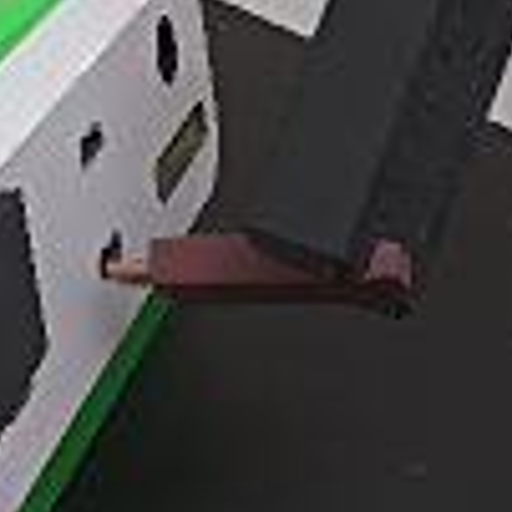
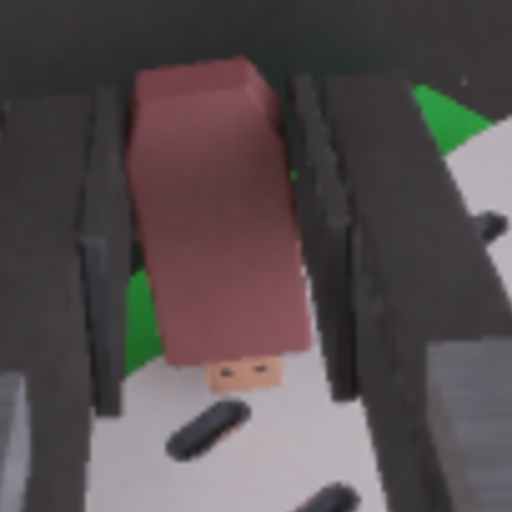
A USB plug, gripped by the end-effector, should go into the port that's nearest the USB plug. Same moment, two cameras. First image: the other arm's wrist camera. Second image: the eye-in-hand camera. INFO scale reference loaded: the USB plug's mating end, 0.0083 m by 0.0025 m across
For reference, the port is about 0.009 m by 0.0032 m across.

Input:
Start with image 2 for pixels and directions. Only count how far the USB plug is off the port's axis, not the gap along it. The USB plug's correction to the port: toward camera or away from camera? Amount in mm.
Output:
Toward camera, 3.2 mm.

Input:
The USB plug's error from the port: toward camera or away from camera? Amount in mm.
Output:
Away from camera, 3.2 mm.

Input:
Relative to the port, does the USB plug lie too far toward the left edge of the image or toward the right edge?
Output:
It lies too far toward the right edge.

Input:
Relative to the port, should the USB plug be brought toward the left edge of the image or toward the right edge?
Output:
It should be brought toward the left edge.

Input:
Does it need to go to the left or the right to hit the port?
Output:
left

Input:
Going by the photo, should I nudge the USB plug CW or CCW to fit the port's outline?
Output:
Nudge it 38° CCW.

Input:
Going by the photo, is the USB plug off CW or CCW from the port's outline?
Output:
It's off 38° CW.
